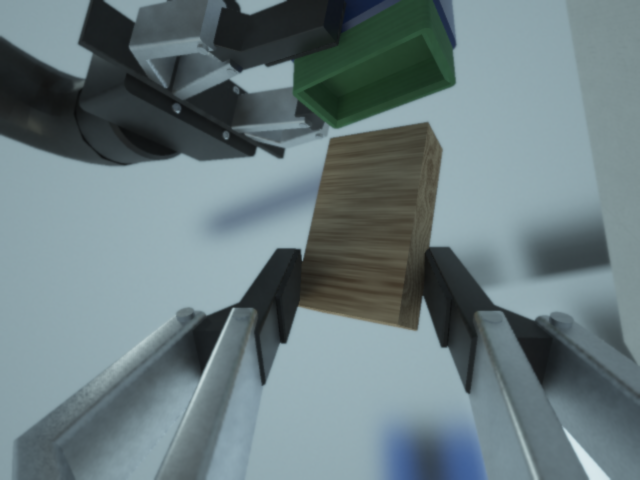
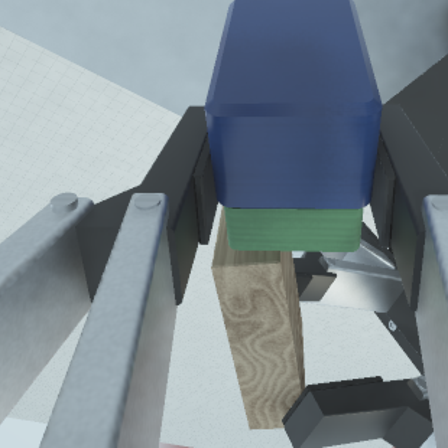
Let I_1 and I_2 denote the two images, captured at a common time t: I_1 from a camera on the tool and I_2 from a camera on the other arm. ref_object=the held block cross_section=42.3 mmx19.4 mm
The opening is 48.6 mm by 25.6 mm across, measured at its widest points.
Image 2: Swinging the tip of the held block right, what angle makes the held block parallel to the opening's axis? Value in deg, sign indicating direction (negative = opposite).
5.5

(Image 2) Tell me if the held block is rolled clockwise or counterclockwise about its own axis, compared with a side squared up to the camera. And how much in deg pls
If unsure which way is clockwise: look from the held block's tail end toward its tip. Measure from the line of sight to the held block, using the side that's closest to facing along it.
9.9 degrees counterclockwise

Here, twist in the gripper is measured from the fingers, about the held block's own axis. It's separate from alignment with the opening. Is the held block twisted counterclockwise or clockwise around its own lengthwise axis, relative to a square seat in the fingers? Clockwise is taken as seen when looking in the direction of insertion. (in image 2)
Counterclockwise

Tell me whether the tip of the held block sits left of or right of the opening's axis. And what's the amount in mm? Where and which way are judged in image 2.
13.6 mm left

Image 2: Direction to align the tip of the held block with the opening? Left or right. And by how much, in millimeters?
13.6 mm right

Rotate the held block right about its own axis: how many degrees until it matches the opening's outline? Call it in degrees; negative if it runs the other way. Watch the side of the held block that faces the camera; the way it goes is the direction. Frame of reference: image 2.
-1.3

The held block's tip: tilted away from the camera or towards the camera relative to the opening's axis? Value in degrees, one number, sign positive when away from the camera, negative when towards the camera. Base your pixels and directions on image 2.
9.9
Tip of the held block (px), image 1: (384, 142)
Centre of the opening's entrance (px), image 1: (372, 89)
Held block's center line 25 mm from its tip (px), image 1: (374, 198)
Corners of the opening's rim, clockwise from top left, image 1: (303, 94), (422, 38), (445, 83), (337, 124)
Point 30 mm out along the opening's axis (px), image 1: (374, 159)
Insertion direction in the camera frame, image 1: [0.01, -0.97, 0.24]
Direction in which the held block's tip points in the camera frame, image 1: [0.20, -0.95, 0.22]
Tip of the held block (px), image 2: (249, 215)
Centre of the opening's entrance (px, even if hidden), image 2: (292, 174)
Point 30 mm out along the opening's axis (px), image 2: (293, 241)
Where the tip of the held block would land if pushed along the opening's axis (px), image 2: (246, 177)
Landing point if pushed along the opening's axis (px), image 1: (383, 107)

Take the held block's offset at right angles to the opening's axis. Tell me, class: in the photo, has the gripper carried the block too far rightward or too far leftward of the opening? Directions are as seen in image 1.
It has carried it too far rightward.
